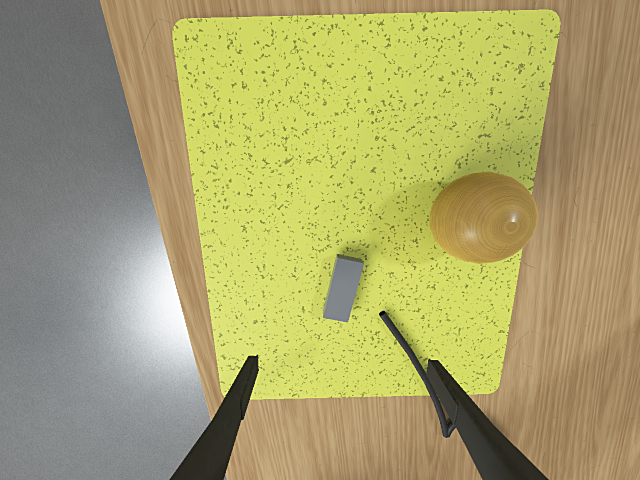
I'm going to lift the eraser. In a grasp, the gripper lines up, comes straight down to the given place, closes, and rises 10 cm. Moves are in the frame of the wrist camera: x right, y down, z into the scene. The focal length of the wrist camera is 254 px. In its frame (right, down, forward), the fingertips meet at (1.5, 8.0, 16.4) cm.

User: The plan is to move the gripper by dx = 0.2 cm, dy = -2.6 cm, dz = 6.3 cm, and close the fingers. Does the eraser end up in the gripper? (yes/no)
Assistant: yes

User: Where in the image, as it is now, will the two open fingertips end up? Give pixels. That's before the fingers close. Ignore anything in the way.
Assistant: (278, 299) and (400, 302)

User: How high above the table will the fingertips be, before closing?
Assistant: 1.0 cm

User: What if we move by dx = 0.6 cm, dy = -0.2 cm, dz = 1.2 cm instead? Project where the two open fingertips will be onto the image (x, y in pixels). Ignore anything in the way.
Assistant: (271, 351) and (427, 354)

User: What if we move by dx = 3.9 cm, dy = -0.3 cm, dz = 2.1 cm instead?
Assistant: (318, 343) and (467, 347)

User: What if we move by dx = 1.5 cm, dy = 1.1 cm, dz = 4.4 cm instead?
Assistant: (290, 349) and (422, 353)

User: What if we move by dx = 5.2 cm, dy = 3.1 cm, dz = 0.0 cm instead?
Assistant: (339, 411) and (507, 414)

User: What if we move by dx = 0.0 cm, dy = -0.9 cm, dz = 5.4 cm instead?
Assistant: (273, 321) and (400, 324)

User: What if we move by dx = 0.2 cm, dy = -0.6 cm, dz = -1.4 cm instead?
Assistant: (256, 362) and (440, 367)

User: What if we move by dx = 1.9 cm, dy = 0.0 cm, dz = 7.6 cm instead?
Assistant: (298, 323) and (413, 326)

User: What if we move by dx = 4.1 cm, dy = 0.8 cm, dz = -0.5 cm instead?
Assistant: (323, 378) and (496, 382)
